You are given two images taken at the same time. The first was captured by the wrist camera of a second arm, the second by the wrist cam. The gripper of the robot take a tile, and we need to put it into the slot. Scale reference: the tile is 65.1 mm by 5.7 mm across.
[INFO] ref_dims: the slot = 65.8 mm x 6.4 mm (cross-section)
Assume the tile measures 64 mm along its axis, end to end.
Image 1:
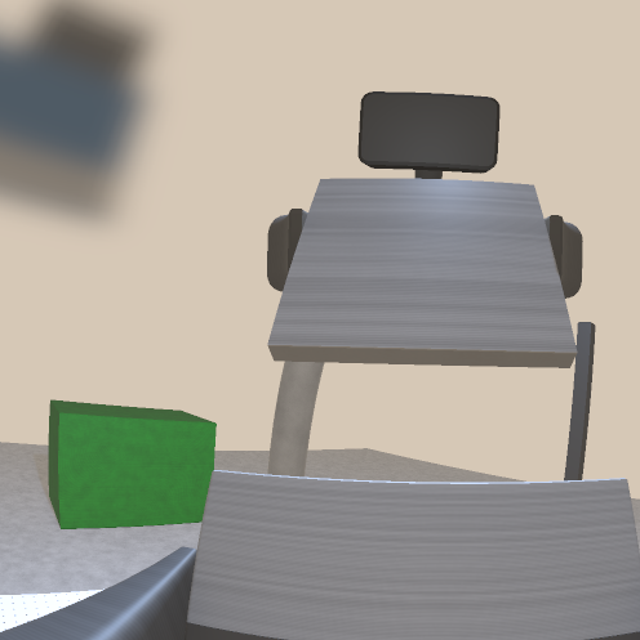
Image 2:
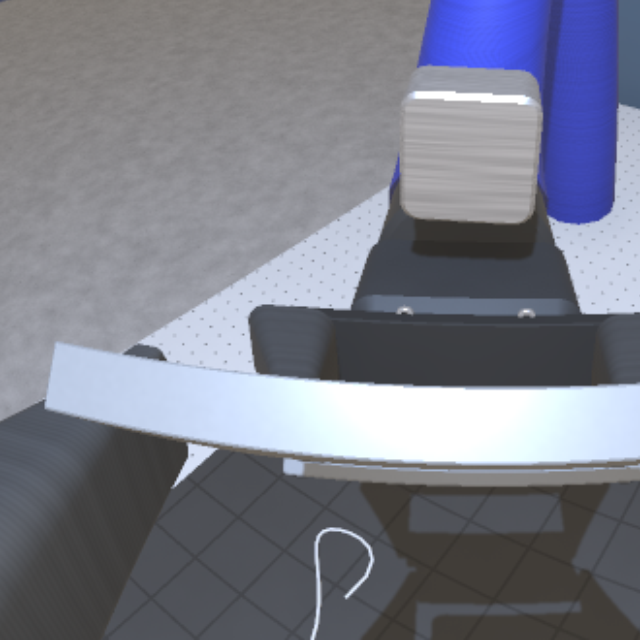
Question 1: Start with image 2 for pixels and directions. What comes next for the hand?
It's lined up and straight, so guide it straight in.
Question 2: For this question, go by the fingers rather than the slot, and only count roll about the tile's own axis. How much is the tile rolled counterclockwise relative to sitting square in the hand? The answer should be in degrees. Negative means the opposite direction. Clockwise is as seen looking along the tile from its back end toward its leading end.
0
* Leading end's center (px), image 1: (422, 357)
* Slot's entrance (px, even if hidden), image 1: (419, 494)
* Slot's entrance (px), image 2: (463, 455)
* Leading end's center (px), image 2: (463, 452)
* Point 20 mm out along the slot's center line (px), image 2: (463, 452)
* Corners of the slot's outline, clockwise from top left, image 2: (300, 430), (627, 436), (629, 466), (298, 460)
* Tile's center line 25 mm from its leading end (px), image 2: (463, 446)
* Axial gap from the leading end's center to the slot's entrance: 29.6 mm
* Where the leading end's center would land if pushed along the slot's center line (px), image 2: (463, 457)
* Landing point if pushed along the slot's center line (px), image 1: (419, 494)
